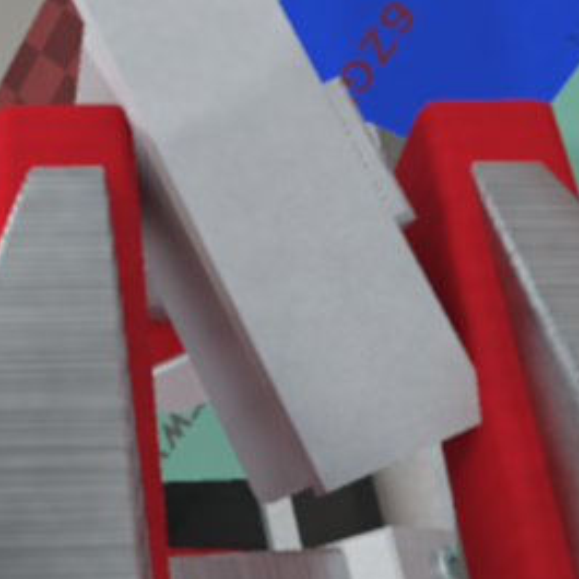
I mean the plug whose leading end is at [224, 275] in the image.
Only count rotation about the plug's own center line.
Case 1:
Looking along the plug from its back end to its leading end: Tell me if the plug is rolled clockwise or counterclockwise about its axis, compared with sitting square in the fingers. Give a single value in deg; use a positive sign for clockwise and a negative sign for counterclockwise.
-22.6

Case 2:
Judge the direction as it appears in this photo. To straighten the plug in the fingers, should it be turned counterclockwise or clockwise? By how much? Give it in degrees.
clockwise, 22.6°

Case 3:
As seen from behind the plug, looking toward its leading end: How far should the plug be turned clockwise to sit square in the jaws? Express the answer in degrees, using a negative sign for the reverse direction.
22.6
